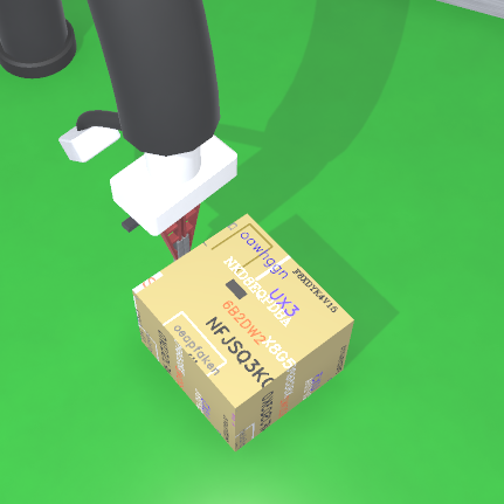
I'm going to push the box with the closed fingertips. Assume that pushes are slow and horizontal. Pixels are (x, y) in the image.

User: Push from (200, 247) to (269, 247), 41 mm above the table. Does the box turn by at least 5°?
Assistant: Yes.
